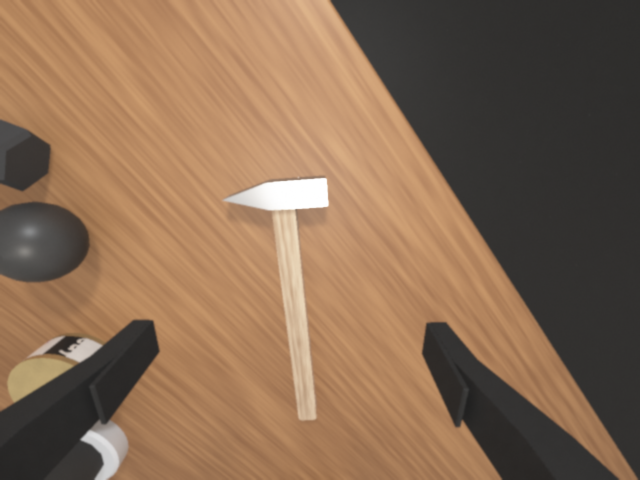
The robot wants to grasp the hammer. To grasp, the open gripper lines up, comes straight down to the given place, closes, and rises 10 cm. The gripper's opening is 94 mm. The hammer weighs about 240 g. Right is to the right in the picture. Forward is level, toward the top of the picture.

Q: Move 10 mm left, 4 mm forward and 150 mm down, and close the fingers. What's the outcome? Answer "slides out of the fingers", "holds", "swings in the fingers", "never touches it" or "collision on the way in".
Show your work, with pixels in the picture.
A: Open fingertips: (238, 215) and (352, 216)
Their height above the table: 6 mm
Way in: clear.
The fingers overlap it by 9 mm from their tips.
Width at the pads: 18 mm
Once gripped, the pads press on it head-on.
Weight: about 240 g
Center of mass: (288, 216), 2 mm horizontally from the middle of where it's gripped
The pads can hold that.
Answer: holds
